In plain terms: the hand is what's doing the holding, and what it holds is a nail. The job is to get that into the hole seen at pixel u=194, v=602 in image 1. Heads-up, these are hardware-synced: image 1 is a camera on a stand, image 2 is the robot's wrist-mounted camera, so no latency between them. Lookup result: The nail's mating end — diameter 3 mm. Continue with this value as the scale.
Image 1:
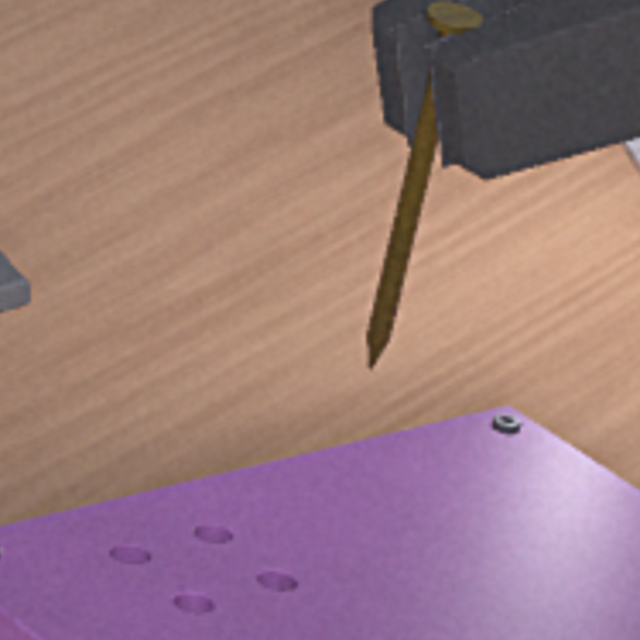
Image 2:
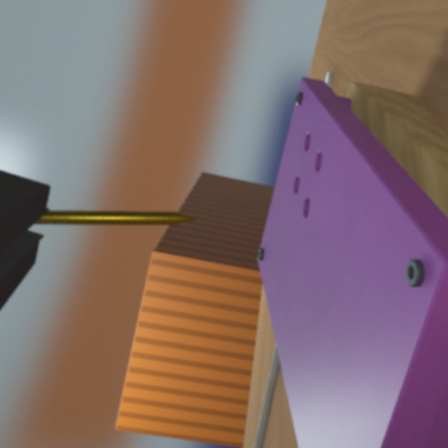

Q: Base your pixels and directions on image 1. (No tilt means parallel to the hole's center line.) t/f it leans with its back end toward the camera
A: true
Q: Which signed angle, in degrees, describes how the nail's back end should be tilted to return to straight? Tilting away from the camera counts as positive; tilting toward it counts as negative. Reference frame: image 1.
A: +4°
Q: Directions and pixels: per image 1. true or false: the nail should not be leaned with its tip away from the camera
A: true
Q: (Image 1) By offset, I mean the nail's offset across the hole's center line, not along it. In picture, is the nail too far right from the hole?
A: Yes
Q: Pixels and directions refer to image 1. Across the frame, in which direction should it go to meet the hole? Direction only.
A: left
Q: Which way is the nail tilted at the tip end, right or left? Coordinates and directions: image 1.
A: Left
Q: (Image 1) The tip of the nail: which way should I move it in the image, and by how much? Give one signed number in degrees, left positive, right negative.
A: -3°
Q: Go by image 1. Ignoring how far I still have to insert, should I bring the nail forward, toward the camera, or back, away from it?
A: I should bring it forward.
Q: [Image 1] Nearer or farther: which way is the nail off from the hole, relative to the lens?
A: Farther
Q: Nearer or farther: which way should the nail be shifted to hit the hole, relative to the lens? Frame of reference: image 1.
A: Nearer
